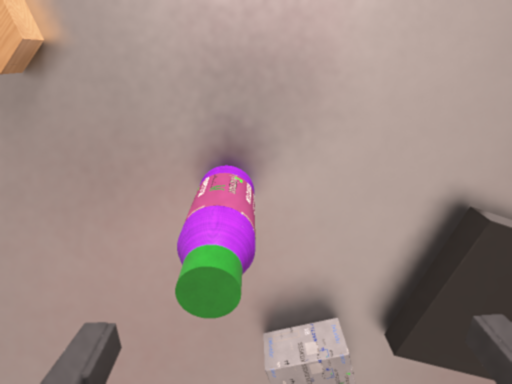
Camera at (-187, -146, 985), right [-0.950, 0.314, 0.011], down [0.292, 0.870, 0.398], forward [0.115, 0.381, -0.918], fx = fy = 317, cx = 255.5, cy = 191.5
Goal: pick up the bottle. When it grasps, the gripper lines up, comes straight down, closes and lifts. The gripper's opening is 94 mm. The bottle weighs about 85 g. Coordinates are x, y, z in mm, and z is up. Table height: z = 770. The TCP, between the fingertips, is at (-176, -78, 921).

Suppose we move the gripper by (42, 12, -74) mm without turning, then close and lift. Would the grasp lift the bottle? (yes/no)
yes

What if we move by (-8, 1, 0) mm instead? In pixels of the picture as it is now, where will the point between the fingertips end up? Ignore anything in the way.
(323, 325)

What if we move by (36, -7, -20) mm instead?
(177, 294)

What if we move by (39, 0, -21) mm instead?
(178, 309)
